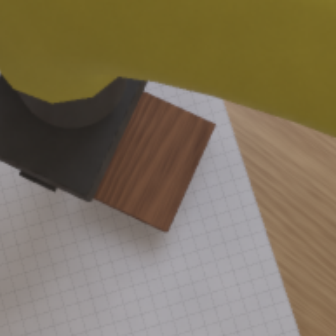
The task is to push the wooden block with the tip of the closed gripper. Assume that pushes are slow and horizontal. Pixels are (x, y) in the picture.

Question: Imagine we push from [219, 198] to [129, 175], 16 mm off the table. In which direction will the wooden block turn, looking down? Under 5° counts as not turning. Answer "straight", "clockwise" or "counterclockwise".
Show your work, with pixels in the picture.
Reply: In the picture, it goes mostly left.
The center of mass is at [151, 161].
The push's line passes below the center of mass.
Pushing left, below the center of mass, turns it clockwise.
Answer: clockwise
